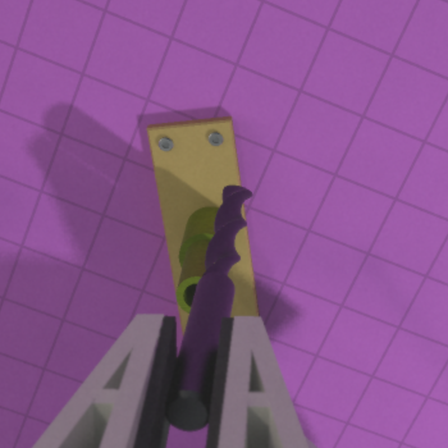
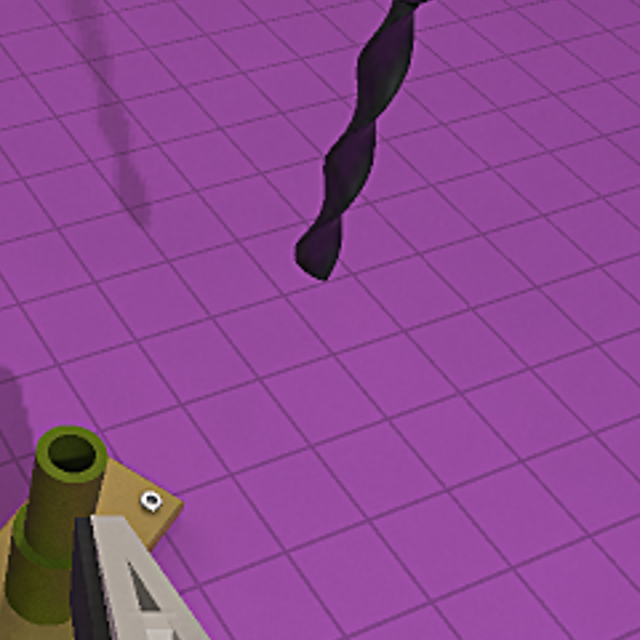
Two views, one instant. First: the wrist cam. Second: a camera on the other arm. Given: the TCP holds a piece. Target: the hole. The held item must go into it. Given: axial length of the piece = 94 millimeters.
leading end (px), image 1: [237, 192]
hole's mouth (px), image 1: [197, 296]
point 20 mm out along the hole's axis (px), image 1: [190, 332]
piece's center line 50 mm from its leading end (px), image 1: [217, 284]
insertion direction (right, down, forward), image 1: [0.01, -0.37, 0.93]
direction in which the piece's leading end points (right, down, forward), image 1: [0.04, -0.34, 0.94]
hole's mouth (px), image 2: [71, 453]
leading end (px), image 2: [310, 267]
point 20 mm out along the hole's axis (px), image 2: [86, 378]
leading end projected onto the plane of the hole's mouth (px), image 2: [274, 366]
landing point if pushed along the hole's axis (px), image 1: [243, 155]
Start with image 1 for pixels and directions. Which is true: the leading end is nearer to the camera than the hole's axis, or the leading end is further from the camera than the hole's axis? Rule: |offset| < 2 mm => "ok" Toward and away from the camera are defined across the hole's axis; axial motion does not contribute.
nearer
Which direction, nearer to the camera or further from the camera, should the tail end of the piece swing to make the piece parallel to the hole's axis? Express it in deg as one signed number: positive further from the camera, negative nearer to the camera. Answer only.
1
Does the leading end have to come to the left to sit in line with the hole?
yes
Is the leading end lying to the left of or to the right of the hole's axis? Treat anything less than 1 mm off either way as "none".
right
